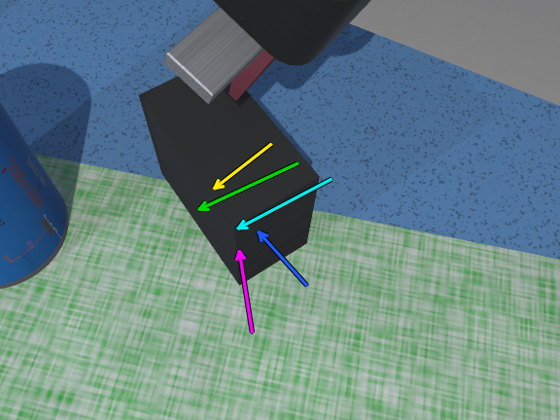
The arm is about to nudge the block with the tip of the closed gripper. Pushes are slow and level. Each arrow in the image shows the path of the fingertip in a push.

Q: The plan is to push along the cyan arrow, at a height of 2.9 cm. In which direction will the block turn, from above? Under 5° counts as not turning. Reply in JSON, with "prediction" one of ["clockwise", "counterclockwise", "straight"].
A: {"prediction": "clockwise"}
